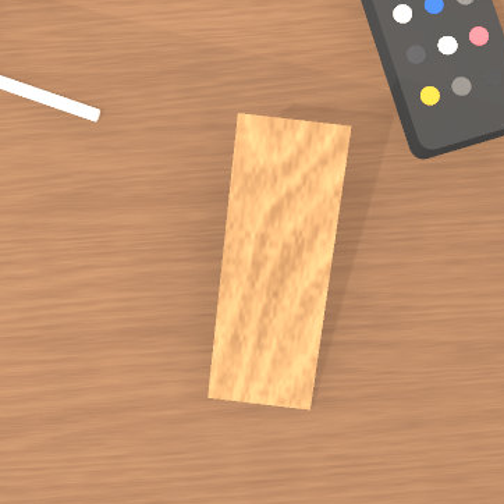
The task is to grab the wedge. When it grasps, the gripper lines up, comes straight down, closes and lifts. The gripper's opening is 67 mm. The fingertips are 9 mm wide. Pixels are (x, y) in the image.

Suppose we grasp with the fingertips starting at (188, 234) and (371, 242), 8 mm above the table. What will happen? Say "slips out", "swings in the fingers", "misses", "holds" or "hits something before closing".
holds
